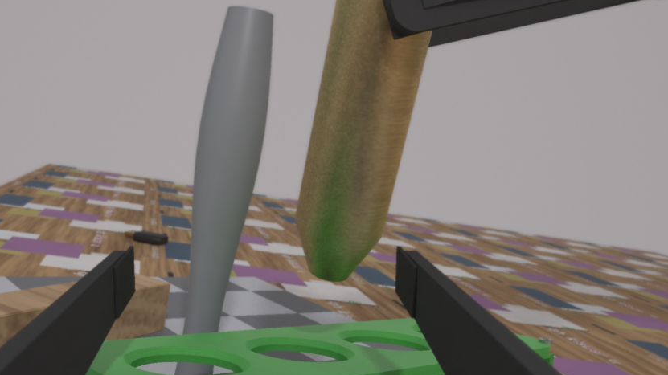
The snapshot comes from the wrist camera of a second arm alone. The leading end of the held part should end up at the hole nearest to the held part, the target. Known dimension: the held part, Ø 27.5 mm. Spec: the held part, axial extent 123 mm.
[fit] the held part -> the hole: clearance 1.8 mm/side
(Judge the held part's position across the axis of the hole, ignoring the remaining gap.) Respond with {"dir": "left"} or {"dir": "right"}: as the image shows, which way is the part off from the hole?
{"dir": "right"}
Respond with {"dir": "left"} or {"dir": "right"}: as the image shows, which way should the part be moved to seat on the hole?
{"dir": "left"}
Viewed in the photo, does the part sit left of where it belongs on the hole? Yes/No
No
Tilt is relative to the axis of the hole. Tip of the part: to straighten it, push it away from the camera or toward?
Toward
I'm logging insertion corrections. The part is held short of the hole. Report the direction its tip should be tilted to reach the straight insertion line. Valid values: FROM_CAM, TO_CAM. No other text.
TO_CAM
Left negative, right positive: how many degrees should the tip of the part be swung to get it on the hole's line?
6.5°
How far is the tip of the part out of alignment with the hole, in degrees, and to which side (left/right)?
6.5 degrees, left
